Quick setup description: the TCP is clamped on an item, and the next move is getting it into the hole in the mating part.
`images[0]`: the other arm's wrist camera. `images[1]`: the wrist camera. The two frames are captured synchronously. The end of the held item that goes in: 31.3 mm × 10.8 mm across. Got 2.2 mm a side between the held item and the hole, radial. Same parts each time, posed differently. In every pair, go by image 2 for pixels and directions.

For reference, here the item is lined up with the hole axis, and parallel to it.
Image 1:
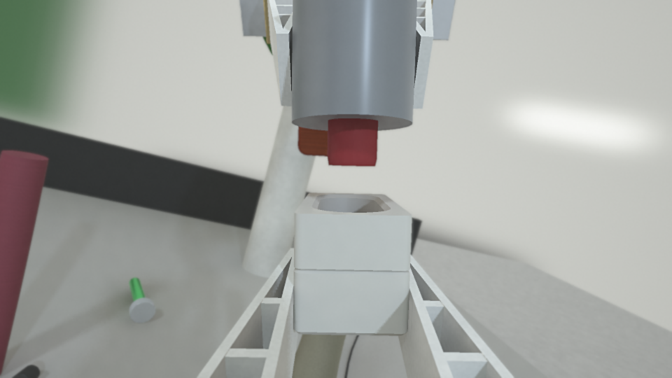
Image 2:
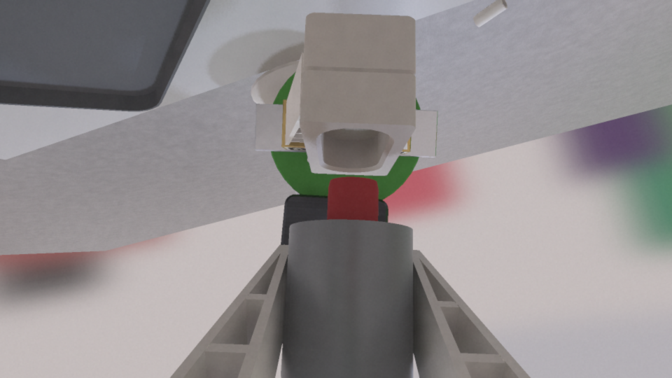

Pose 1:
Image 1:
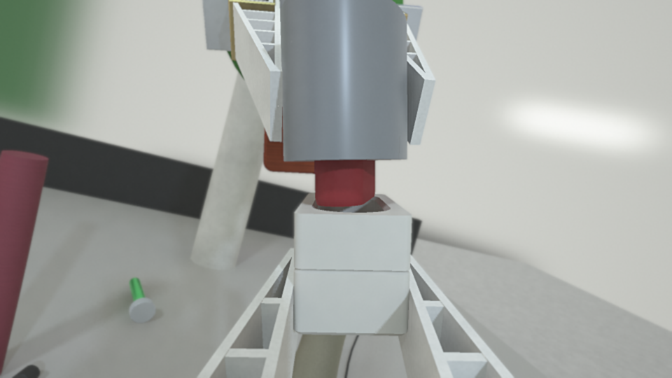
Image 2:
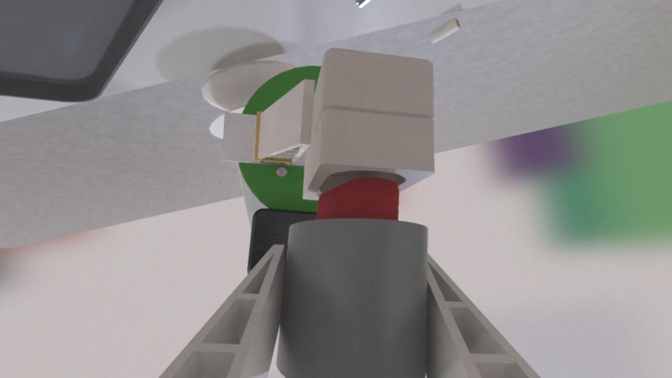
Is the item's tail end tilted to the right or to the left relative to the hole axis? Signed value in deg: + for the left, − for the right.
2
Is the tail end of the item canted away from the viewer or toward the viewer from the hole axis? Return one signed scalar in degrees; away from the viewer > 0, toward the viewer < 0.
-1
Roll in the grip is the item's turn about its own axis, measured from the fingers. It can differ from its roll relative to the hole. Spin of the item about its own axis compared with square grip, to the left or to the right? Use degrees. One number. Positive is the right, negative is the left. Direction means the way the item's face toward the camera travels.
22
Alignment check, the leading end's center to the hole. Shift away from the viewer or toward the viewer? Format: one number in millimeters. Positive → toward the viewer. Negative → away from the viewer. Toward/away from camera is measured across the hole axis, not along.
0.2
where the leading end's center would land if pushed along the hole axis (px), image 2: (354, 188)

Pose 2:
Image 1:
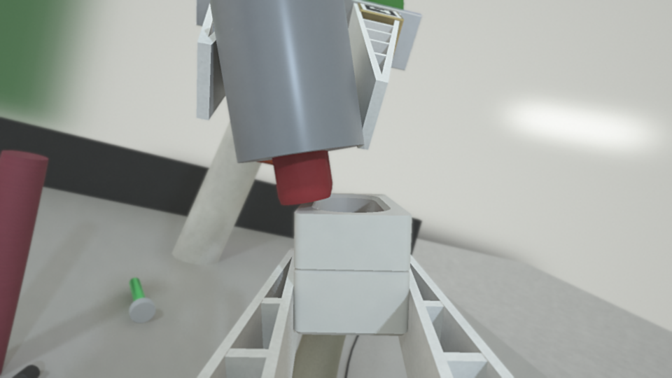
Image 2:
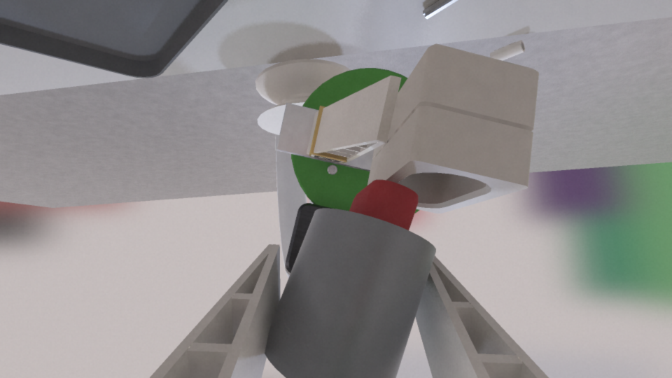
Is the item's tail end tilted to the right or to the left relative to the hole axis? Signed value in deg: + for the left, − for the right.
9
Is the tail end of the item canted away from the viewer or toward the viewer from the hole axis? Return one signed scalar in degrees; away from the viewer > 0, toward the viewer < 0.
-2
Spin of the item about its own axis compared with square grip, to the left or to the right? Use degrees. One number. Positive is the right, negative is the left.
8
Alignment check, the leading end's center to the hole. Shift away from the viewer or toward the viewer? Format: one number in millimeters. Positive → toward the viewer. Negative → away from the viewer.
2.1
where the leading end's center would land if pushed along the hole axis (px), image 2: (385, 188)

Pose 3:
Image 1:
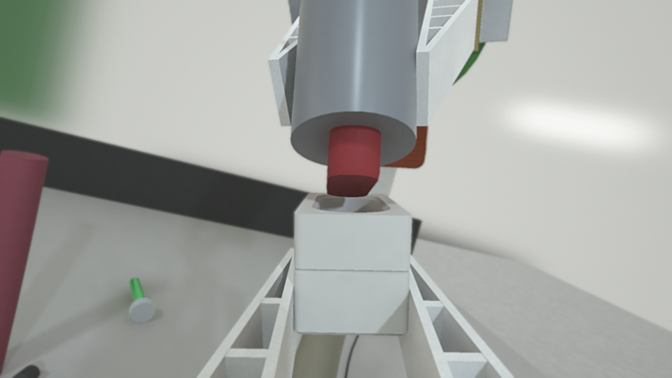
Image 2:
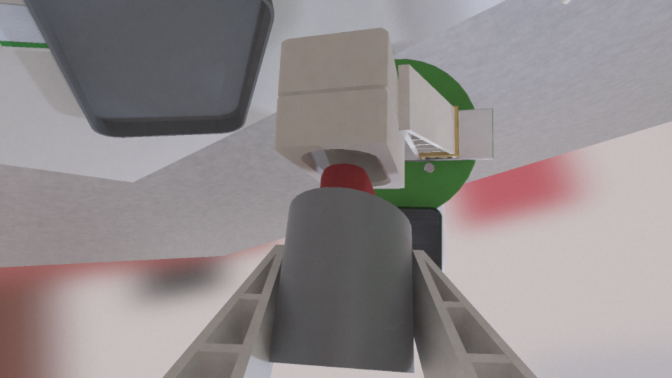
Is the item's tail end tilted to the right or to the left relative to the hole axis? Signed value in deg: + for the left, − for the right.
1
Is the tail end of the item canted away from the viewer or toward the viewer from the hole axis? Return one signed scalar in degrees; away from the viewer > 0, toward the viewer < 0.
-14
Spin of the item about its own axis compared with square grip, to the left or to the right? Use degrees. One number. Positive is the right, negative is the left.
-16
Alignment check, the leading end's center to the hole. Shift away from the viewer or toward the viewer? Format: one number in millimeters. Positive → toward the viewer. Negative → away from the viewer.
5.8
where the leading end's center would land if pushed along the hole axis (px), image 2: (354, 177)

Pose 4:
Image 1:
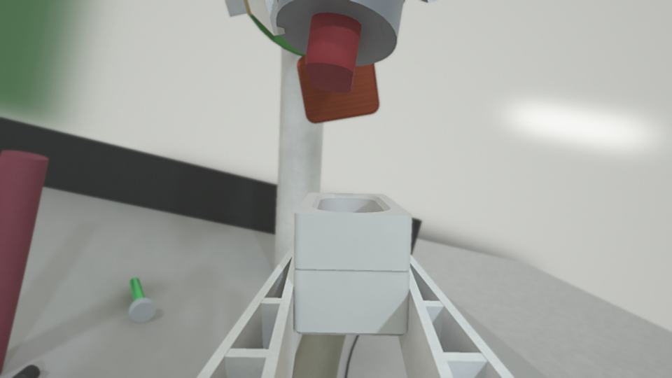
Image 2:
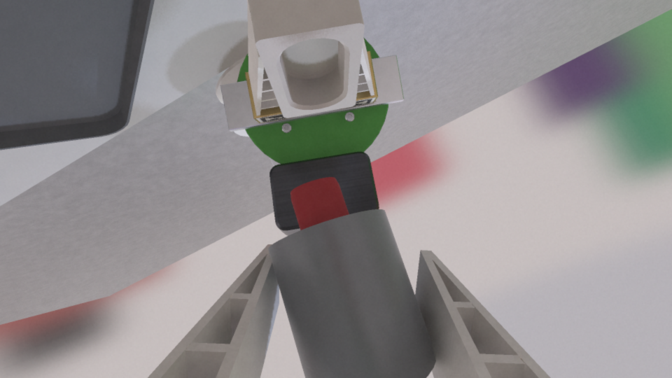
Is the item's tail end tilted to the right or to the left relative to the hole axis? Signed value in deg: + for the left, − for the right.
-8
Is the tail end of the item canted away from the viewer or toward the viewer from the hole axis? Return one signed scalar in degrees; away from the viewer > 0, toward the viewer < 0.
-1
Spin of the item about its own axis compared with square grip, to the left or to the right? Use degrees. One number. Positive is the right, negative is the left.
0
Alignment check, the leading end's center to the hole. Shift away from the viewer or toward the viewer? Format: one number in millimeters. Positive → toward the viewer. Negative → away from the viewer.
-0.4
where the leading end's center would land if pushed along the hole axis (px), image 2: (295, 83)

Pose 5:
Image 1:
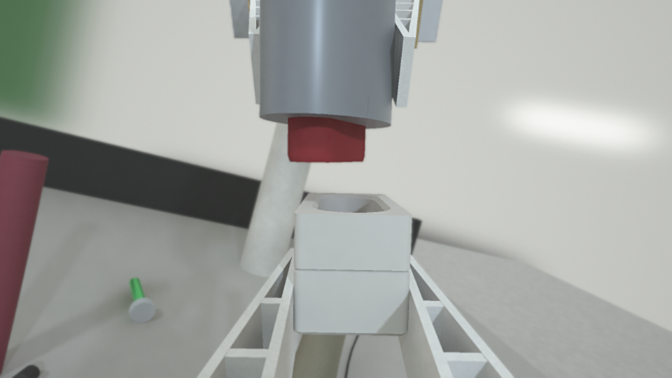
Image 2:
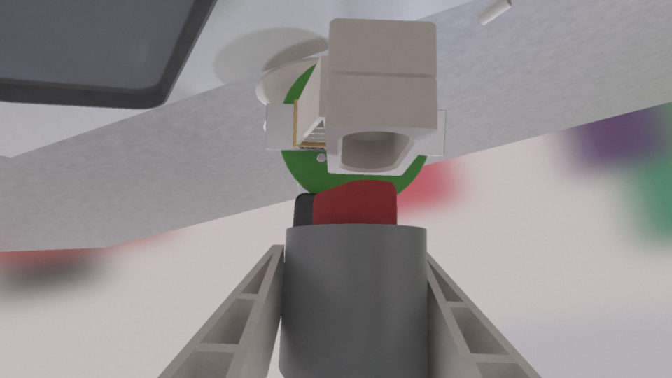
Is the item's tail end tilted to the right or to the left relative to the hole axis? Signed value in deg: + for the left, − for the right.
0
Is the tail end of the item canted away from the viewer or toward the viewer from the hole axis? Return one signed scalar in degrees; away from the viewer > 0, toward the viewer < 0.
1
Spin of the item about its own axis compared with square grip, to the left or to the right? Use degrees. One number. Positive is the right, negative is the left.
23
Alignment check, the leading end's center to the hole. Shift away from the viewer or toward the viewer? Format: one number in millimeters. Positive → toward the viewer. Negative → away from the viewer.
-3.1
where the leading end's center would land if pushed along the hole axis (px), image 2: (352, 152)
